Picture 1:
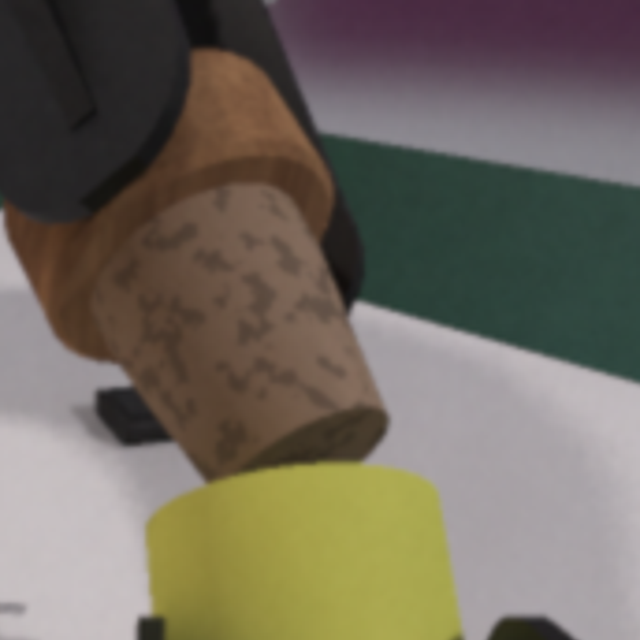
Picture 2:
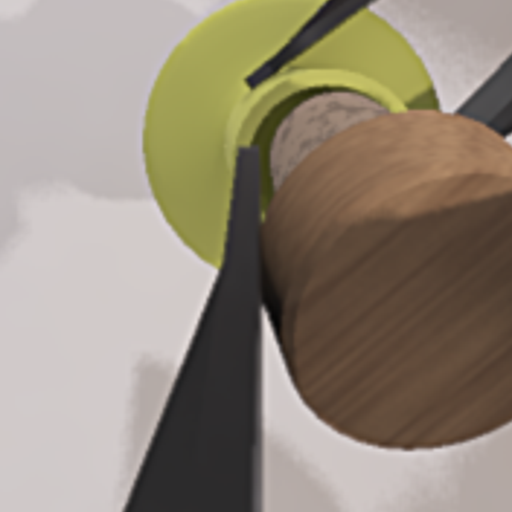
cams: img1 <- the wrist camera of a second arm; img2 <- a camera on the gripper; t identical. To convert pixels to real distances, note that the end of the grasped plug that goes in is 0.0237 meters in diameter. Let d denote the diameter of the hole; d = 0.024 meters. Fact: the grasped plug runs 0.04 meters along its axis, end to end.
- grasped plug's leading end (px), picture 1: (306, 464)
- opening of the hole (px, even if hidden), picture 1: (290, 519)
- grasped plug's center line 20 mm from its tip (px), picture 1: (217, 307)
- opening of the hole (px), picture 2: (329, 166)
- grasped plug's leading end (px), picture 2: (334, 153)
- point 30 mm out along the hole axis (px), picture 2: (369, 196)
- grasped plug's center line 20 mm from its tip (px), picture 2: (382, 221)
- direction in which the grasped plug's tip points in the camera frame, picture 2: [-0.18, -0.32, 0.93]
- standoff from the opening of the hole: 5.1 mm
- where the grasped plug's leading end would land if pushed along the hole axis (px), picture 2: (328, 149)
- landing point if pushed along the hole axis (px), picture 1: (312, 513)

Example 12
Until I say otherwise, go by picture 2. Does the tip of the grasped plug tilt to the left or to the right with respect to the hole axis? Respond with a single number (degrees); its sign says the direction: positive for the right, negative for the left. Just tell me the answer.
-8

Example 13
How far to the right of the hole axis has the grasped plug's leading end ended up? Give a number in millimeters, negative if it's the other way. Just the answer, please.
-0.1

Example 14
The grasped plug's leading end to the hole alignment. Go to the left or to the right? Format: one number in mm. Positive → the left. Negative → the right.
-0.1

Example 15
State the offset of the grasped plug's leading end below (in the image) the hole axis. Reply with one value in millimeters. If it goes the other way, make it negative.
-2.4

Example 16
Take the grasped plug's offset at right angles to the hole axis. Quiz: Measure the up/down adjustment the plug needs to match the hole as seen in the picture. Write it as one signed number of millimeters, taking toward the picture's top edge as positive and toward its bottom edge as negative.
-2.4 mm

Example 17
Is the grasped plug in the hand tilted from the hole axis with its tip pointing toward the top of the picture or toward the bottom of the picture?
up

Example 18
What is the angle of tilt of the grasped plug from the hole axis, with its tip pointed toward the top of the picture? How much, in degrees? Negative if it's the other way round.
18

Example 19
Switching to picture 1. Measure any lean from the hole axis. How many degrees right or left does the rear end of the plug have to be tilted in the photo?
20° right.

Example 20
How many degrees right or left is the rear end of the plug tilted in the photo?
20° left.
